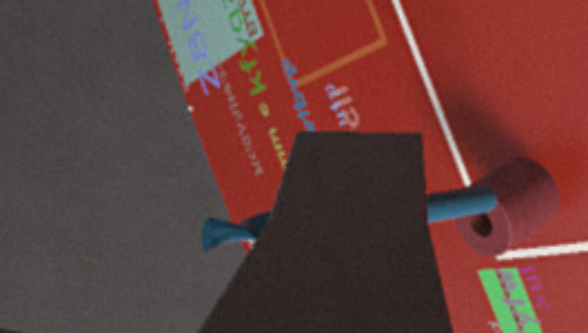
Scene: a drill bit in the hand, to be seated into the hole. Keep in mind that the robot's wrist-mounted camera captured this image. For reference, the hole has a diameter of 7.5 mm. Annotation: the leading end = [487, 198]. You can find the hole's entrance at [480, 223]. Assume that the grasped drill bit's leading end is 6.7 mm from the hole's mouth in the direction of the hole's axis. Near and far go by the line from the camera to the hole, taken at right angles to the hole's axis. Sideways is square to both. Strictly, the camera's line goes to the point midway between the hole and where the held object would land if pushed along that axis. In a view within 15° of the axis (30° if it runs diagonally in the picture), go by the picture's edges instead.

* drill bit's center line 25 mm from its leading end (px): [407, 210]
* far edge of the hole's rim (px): [471, 228]
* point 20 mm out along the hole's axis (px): [420, 259]
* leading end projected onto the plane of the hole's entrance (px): [506, 186]
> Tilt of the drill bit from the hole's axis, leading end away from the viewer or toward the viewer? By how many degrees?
14° away
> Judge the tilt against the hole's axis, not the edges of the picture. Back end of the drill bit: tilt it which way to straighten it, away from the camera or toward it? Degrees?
Away from the camera, 14°
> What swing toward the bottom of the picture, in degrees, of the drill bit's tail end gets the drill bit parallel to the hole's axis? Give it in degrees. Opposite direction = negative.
13
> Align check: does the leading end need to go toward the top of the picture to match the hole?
no
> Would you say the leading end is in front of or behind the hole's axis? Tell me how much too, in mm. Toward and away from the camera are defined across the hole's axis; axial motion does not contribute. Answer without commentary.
14.6 mm in front
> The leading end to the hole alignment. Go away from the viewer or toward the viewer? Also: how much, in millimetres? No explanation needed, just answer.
14.6 mm away
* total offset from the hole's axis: 15.1 mm
